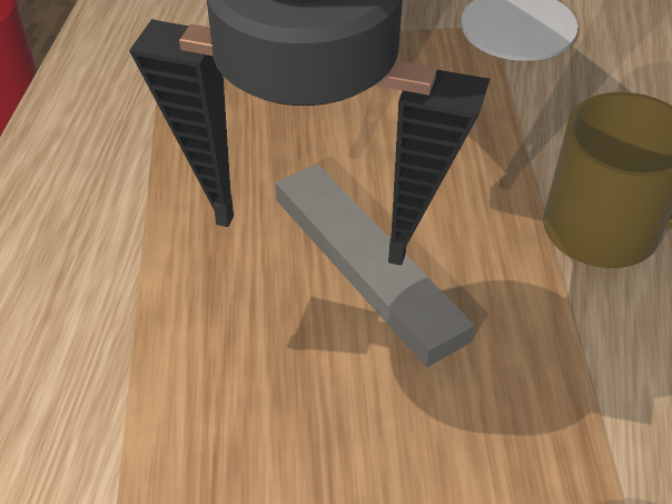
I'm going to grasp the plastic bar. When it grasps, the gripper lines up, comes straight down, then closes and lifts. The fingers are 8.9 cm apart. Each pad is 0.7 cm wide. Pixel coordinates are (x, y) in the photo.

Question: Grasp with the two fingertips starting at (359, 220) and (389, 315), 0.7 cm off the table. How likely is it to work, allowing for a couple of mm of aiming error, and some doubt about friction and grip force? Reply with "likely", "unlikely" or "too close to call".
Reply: unlikely
